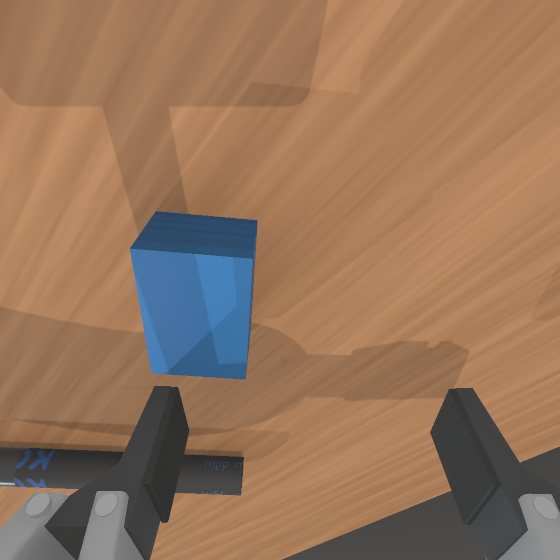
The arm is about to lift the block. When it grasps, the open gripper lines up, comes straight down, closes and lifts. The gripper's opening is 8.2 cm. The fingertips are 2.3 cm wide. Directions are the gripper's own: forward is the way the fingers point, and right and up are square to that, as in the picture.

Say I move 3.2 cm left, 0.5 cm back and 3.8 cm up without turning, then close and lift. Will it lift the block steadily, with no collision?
No.

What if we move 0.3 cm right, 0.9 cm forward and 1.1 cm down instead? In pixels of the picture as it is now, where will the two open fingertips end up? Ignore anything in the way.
(203, 405) and (429, 406)

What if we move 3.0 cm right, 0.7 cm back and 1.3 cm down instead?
(278, 452) and (528, 454)
